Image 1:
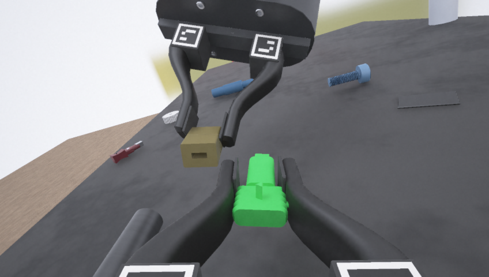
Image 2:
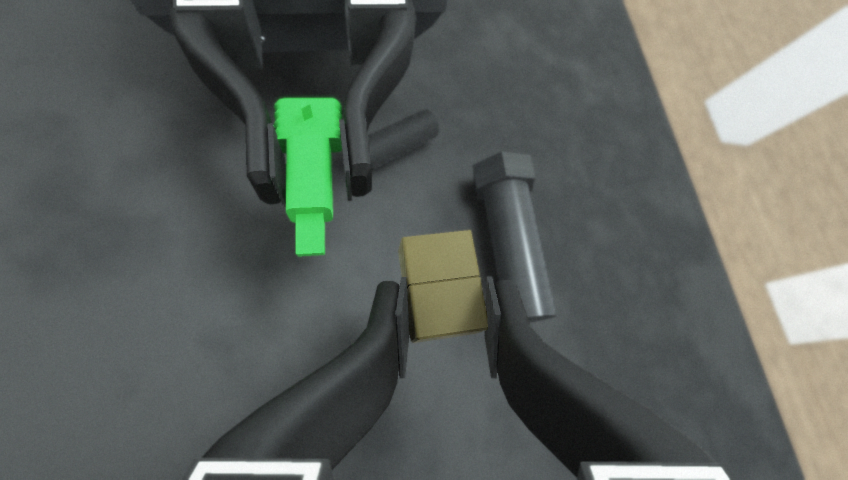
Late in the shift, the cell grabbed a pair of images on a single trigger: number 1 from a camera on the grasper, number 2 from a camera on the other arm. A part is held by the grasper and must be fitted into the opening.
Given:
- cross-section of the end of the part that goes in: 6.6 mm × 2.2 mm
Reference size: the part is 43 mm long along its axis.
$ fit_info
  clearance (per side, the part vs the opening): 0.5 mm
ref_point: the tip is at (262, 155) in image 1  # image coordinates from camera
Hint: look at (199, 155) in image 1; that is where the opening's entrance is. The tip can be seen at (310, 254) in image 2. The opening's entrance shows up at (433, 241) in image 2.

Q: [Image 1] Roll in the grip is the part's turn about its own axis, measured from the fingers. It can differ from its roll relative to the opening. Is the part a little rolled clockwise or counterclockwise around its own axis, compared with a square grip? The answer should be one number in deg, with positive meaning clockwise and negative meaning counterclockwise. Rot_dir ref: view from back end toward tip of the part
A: 1.1
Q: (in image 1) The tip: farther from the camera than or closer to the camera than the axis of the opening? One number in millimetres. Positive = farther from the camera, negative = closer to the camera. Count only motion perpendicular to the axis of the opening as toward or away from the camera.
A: -5.7
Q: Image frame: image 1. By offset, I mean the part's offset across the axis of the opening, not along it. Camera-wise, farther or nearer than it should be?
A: Nearer
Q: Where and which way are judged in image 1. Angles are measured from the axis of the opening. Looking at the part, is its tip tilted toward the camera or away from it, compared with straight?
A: toward
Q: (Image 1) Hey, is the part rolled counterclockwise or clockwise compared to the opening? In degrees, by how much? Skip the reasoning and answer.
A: clockwise, 1.1°
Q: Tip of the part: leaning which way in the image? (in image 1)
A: Right
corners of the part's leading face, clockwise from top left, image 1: (255, 153), (268, 153), (268, 157), (255, 157)
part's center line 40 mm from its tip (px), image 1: (260, 212)
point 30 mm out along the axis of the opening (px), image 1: (183, 192)
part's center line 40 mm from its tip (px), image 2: (309, 114)
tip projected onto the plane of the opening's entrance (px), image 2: (310, 255)
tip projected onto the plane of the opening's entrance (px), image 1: (262, 155)
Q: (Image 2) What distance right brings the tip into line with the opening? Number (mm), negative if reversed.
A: 30.6
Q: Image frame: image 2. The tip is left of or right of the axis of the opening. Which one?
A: left
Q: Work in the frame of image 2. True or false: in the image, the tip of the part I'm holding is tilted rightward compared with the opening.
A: False
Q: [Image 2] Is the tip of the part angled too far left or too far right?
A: Too far left
